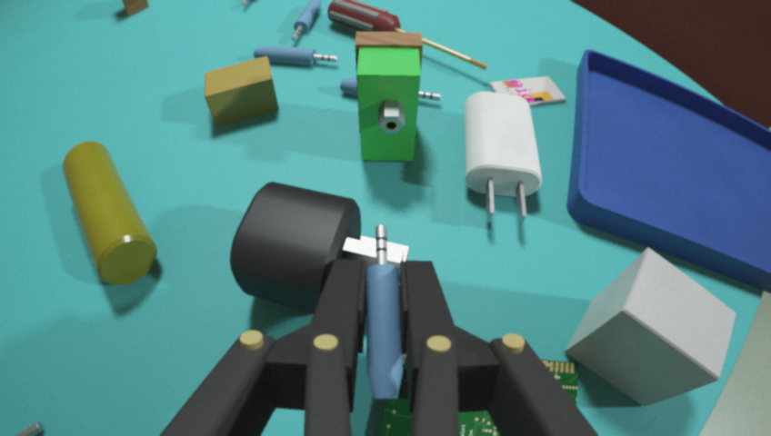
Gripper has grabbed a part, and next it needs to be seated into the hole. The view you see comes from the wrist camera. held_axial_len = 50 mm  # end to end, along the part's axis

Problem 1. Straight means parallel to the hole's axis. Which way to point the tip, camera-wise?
Away from the camera.
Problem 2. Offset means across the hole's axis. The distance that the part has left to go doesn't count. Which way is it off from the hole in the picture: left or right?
Left
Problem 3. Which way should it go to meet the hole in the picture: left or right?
Right
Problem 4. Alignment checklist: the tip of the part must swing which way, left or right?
right
